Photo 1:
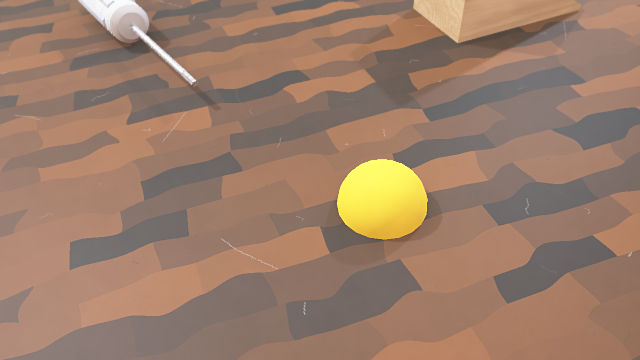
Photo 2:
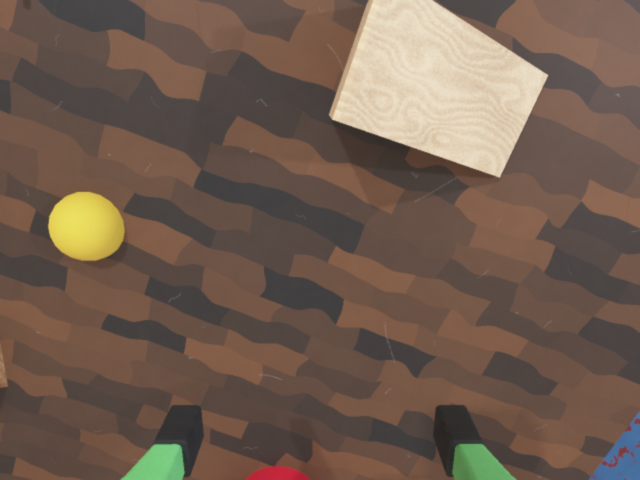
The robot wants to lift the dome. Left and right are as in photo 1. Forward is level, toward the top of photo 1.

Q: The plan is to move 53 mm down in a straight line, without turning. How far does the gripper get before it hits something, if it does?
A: All the way
